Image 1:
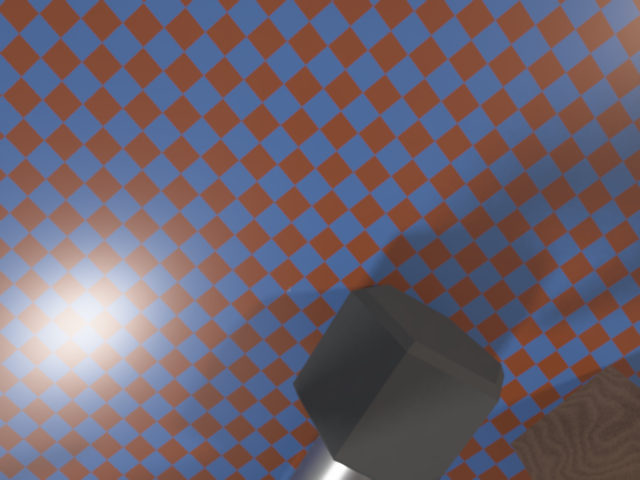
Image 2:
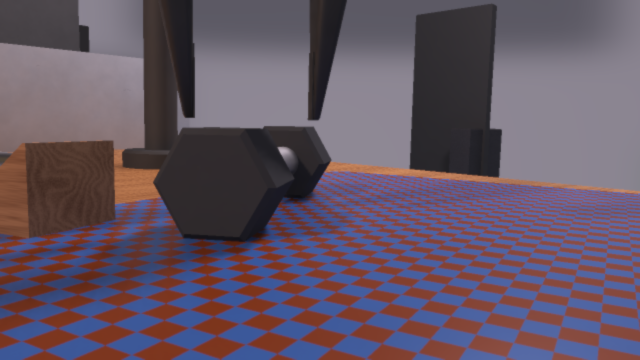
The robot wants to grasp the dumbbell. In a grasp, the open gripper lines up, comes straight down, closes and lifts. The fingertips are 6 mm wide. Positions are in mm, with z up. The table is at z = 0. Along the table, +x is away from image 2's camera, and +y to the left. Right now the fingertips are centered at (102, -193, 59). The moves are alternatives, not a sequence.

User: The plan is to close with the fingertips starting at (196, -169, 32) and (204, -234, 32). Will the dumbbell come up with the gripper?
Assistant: No.

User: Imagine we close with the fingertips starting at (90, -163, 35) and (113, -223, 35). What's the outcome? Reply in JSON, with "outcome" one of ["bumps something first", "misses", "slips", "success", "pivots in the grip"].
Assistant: {"outcome": "bumps something first"}

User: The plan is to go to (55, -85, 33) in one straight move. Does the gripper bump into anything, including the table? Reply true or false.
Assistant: true

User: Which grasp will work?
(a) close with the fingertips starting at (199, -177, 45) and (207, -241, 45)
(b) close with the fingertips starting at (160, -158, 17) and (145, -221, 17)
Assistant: (b)

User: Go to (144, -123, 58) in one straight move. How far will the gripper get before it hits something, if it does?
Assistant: All the way

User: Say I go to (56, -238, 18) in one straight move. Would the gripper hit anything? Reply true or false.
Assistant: true
